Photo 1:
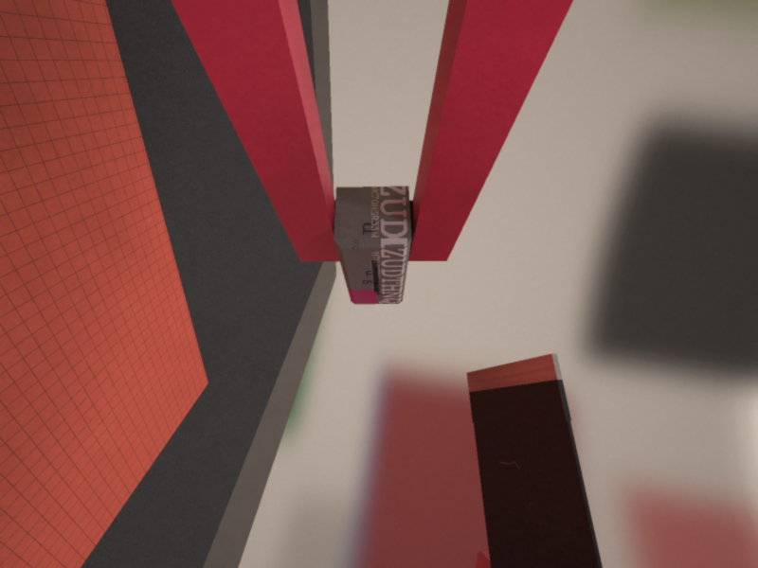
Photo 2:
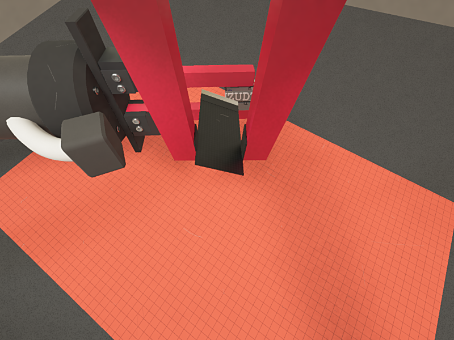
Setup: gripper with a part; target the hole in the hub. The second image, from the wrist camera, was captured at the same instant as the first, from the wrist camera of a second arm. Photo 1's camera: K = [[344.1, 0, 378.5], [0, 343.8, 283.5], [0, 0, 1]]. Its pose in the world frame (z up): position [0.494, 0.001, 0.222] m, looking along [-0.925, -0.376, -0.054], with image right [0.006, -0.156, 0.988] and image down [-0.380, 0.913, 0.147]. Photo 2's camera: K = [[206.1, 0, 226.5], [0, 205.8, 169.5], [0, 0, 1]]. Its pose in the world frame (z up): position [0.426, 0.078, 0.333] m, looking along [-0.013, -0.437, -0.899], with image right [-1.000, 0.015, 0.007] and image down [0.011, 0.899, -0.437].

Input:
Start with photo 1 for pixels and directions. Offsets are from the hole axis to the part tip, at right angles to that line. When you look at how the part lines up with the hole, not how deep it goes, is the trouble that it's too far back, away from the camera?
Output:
No
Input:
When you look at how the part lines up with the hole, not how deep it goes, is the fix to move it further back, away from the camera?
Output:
Yes
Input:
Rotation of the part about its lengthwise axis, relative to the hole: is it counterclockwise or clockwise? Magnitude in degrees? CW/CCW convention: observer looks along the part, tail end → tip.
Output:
clockwise, 24°
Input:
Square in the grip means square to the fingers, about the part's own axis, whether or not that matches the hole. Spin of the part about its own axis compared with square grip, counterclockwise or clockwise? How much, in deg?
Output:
clockwise, 21°
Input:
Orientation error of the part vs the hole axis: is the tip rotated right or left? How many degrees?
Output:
left, 1°
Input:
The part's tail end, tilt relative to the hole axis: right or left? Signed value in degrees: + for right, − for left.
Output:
1
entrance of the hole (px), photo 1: (375, 279)
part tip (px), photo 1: (505, 364)
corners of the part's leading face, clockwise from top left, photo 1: (466, 372), (551, 353), (556, 353), (470, 372)
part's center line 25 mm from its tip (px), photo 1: (530, 522)
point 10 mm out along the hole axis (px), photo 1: (375, 313)
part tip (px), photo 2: (220, 96)
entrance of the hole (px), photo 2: (251, 101)
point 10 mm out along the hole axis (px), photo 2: (252, 110)
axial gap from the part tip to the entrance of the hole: 27.4 mm
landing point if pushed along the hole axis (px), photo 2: (220, 71)
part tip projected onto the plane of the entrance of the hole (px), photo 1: (486, 237)
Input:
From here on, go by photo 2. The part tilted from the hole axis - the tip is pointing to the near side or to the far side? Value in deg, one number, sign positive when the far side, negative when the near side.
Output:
1
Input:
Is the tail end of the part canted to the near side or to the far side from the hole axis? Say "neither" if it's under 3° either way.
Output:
neither
